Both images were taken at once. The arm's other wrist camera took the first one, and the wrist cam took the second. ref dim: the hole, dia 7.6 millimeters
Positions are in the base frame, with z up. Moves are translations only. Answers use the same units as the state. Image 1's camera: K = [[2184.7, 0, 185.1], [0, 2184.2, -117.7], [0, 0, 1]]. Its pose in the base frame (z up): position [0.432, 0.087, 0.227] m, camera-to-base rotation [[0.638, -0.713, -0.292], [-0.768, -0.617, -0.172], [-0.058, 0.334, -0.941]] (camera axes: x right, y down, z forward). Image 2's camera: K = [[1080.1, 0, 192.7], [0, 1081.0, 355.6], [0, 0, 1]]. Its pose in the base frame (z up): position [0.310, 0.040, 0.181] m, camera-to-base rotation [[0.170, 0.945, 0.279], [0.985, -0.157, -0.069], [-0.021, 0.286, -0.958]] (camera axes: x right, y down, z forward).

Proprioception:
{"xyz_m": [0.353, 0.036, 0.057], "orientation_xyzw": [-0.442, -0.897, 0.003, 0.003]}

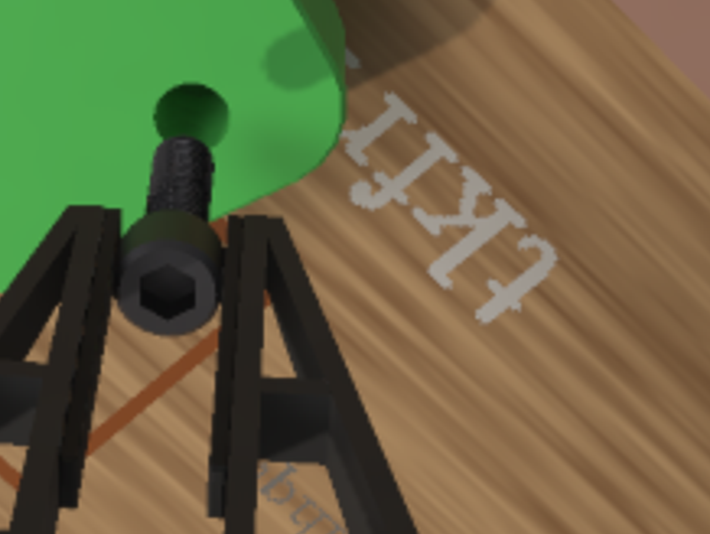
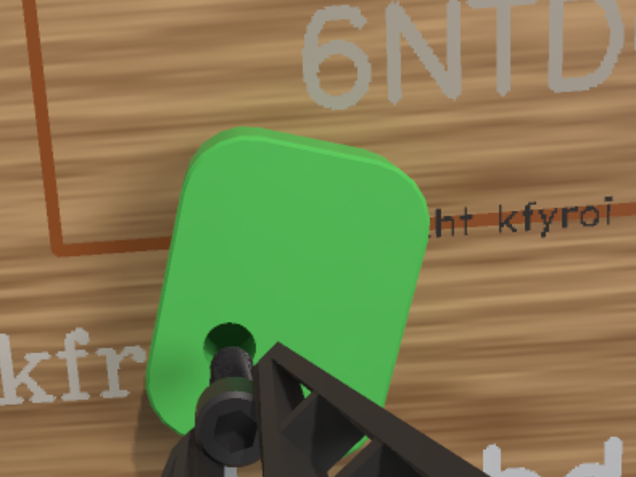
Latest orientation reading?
[-0.442, -0.897, 0.003, 0.003]
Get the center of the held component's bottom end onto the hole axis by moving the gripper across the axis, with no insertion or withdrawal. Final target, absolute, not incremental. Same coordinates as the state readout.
[0.353, 0.036, 0.057]
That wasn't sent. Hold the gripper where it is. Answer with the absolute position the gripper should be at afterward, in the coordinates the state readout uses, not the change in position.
[0.353, 0.036, 0.057]
